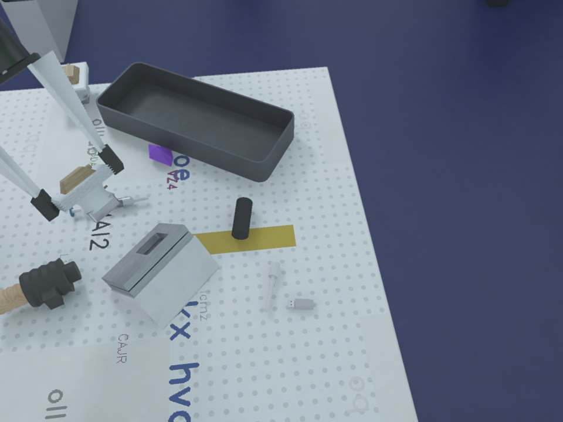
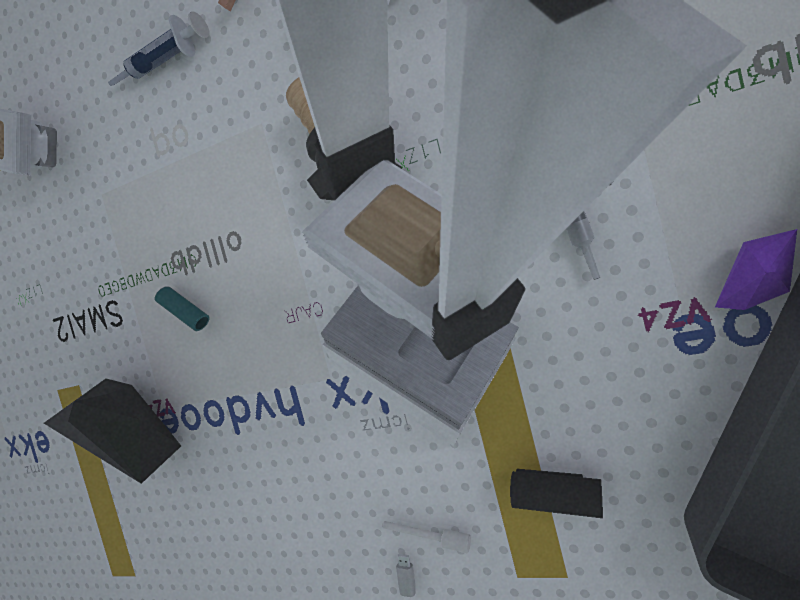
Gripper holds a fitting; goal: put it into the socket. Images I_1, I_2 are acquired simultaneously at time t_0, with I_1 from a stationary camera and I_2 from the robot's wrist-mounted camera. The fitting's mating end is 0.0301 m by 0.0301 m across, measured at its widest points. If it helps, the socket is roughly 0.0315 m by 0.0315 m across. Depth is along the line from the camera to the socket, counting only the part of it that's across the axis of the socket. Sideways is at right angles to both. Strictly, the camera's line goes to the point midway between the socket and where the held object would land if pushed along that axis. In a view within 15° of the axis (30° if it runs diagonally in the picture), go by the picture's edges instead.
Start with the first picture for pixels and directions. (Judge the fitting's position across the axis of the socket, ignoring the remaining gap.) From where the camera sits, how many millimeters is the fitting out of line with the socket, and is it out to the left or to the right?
15 mm, to the left

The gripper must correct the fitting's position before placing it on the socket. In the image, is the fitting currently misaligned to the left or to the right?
To the left

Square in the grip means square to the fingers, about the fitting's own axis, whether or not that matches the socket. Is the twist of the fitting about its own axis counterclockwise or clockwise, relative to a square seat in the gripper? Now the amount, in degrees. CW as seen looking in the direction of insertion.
19° counterclockwise

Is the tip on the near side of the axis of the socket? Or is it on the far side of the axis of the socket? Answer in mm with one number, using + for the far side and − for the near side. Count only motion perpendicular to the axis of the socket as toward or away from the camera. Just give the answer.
-7

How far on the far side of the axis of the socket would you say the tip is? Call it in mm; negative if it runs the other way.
-7

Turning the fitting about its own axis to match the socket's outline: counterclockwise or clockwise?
Counterclockwise

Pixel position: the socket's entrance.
(151, 243)

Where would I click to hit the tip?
(104, 212)

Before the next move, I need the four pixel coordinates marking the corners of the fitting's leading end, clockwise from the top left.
(89, 220), (111, 201), (120, 203), (97, 223)

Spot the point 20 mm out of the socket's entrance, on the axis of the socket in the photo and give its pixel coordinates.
(139, 229)

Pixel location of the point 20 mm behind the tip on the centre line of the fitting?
(91, 196)

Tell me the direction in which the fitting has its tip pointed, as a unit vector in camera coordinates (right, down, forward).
[0.51, 0.75, 0.43]

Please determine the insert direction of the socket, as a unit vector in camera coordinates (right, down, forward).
[0.51, 0.75, 0.43]

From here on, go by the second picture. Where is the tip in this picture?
(407, 283)

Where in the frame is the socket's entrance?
(437, 345)

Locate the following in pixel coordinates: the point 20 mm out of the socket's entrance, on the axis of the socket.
(439, 331)

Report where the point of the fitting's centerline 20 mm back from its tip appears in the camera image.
(406, 259)

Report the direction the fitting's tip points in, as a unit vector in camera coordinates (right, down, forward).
[0.01, 0.43, 0.90]

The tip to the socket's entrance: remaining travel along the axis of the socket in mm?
58 mm

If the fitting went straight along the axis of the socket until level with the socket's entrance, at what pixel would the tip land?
(408, 334)

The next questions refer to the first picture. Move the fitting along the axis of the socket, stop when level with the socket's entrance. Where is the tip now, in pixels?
(142, 254)
